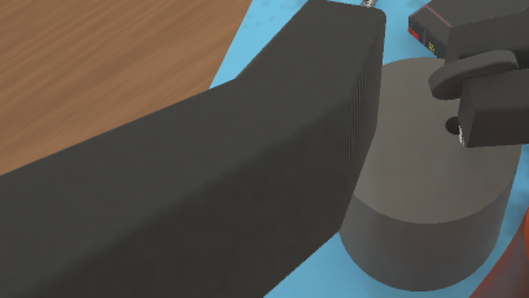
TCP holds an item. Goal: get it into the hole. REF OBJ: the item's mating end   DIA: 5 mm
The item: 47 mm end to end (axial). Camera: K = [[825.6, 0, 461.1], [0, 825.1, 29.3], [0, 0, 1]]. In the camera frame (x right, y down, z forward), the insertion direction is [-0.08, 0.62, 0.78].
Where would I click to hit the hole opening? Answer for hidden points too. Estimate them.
[456, 125]
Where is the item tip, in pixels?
[468, 138]
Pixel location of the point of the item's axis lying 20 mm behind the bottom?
[470, 109]
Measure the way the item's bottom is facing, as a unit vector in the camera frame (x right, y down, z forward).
[-0.02, 0.46, 0.89]
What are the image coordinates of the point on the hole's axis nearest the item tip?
[456, 119]
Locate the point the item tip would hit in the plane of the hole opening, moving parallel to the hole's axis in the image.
[467, 144]
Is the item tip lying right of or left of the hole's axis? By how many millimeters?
right, 3.8 mm
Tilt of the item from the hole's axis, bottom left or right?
right
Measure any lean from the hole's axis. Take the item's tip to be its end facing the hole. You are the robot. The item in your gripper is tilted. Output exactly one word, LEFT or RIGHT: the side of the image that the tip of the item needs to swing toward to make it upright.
LEFT
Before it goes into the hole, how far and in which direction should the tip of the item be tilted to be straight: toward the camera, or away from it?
11° toward the camera
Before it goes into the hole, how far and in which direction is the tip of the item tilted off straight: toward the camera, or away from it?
11° away from the camera
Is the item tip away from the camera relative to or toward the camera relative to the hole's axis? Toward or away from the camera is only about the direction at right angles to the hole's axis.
toward
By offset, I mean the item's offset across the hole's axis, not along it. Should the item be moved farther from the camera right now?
Yes
